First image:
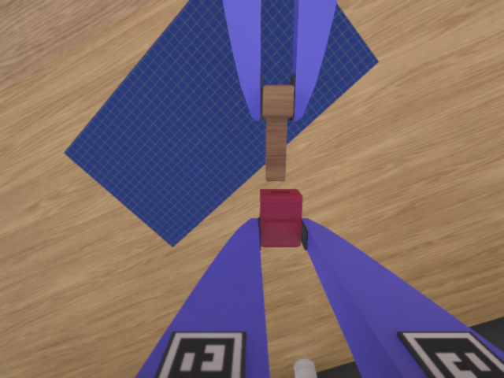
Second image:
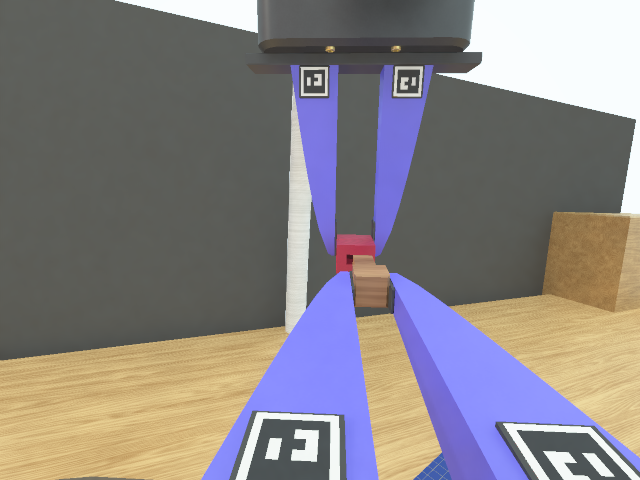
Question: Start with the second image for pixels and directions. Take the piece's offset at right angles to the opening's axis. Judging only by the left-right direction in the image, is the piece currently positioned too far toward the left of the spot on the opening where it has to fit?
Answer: No
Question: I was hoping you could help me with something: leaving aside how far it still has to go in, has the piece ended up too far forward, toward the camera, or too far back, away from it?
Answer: forward
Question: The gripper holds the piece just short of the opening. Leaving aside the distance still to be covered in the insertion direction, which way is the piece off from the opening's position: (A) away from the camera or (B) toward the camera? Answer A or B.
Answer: B
